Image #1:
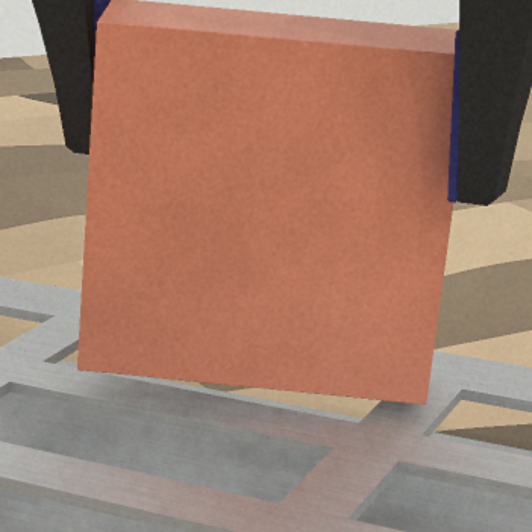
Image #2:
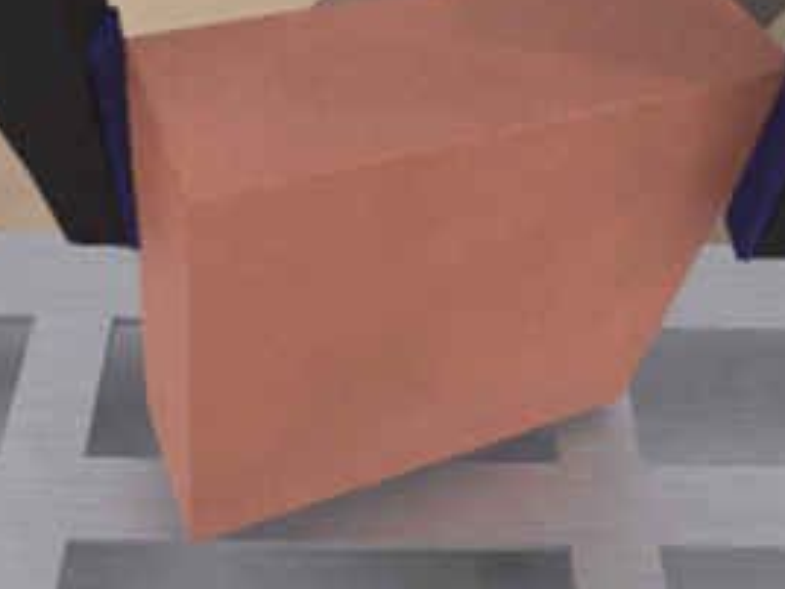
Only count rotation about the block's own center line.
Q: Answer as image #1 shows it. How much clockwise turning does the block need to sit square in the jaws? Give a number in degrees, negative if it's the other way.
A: 23

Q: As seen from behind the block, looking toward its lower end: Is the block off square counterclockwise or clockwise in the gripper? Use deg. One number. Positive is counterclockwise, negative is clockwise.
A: 23

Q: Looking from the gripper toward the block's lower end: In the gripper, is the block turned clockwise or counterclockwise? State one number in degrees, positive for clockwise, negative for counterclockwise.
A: -23

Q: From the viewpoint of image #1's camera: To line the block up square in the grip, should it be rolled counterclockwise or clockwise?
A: clockwise
